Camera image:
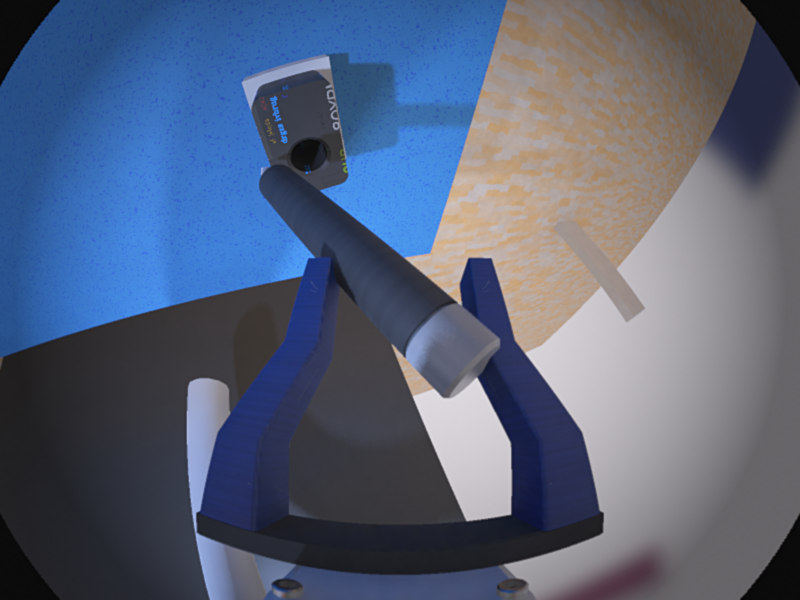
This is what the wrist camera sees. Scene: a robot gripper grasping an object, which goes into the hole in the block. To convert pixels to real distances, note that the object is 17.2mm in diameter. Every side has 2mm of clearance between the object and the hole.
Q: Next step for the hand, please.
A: Tilt the object's tail end 18 deg left and 7 deg away from the camera, pivoting on its leading end. Move the object 25.7 mm right and 2.7 mm away from the camera. Then guide it straight in.
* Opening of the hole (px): (309, 157)
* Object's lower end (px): (262, 169)
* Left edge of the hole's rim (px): (290, 160)
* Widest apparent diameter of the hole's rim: 38 px
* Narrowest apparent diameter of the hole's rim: 32 px
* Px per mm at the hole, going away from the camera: 1.6
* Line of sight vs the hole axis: 25 deg
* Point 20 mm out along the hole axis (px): (313, 173)
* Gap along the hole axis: 10.7 mm
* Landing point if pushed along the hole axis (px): (263, 160)
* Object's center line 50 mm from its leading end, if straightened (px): (262, 226)
